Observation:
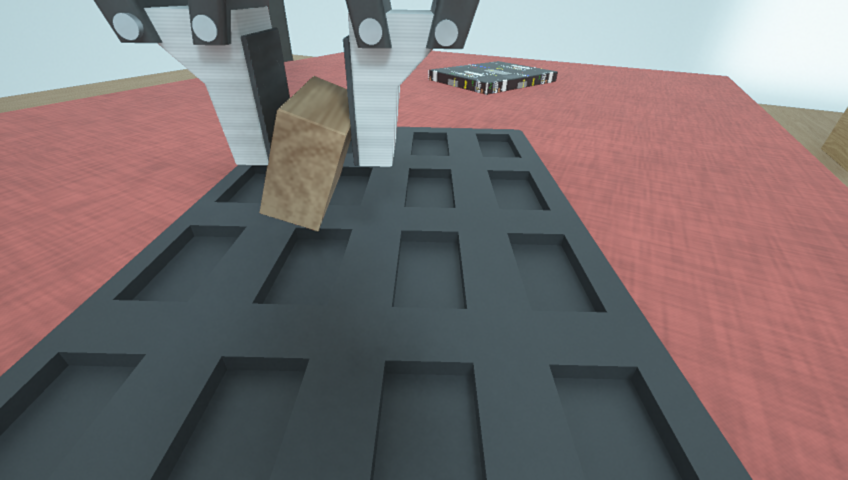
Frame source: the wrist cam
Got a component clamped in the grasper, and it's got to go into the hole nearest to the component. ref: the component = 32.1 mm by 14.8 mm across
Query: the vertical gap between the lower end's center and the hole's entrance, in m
0.017
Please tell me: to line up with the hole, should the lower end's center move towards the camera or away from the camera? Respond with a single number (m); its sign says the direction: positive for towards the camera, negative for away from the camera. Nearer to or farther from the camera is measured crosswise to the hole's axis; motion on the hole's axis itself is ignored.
+0.010
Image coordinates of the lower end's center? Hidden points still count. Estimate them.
(304, 192)
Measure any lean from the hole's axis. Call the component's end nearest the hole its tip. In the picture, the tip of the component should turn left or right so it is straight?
right
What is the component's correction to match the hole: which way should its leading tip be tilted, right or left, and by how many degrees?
Right, 19 degrees
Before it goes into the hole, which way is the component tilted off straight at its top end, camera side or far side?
Camera side
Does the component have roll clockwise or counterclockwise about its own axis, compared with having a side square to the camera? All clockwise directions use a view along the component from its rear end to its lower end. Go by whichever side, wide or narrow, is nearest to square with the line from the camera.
clockwise
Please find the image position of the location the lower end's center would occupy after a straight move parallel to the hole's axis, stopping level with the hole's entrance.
(313, 242)
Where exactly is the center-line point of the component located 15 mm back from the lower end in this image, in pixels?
(316, 147)
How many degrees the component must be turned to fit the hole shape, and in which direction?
2° clockwise
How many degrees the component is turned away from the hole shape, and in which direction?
2° counterclockwise
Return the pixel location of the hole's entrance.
(309, 261)
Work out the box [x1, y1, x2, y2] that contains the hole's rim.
[251, 227, 352, 305]
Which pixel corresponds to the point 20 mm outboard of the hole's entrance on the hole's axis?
(297, 200)
